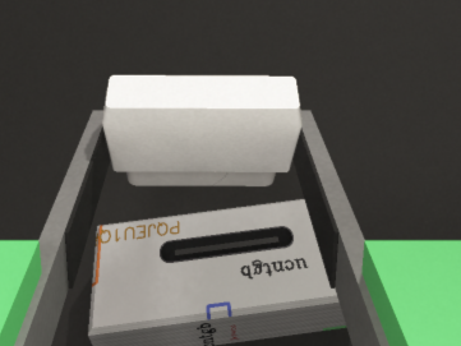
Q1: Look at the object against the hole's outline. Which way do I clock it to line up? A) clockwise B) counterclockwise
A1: B

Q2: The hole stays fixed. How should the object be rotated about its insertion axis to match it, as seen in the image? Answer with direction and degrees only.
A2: counterclockwise 5 degrees

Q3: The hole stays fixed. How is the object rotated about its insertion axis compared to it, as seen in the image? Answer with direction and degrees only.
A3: clockwise 5 degrees

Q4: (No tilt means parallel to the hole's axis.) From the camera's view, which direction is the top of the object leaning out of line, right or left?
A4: Right

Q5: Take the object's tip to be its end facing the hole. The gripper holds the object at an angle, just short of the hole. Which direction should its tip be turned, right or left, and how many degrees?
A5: Right, 5 degrees

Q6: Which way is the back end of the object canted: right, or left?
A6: It's canted right.

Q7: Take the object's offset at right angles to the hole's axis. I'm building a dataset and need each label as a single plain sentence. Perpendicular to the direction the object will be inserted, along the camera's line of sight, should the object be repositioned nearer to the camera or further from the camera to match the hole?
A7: It should be repositioned nearer to the camera.

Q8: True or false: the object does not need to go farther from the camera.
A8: True

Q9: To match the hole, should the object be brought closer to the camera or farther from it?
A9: Closer

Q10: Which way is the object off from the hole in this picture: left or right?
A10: left

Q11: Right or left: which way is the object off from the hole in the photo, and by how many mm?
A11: Left, 4 mm

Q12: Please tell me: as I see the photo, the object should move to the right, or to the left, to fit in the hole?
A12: To the right

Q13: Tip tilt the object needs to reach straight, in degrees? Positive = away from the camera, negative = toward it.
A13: -11°

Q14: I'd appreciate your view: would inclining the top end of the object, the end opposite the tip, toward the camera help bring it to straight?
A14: No

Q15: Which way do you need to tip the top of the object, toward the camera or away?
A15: away
